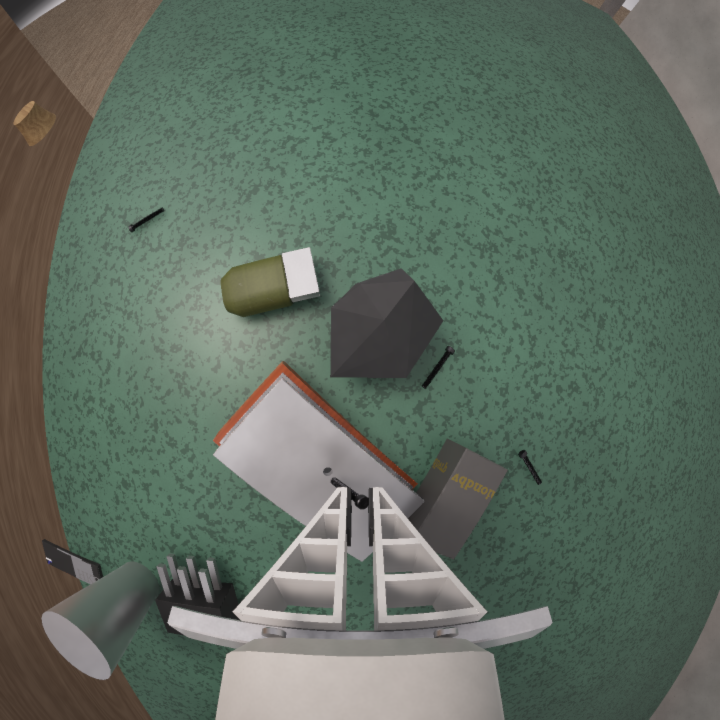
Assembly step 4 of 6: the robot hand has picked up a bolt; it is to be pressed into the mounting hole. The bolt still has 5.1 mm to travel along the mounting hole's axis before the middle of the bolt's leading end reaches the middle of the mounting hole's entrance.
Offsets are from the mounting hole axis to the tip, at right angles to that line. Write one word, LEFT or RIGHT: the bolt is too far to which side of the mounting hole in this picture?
RIGHT

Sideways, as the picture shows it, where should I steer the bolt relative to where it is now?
Further left

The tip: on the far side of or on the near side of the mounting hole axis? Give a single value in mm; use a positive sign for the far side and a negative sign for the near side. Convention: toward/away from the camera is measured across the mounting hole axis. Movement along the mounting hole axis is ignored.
2

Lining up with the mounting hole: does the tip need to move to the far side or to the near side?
Near side

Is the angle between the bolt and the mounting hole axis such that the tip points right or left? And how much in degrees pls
Left, 16.4°
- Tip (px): (333, 480)
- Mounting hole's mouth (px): (327, 471)
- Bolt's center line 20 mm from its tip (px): (359, 499)
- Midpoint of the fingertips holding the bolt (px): (360, 498)
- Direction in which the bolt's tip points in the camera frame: [-0.48, 0.00, 0.88]
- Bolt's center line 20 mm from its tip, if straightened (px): (342, 506)
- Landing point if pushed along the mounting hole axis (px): (331, 475)
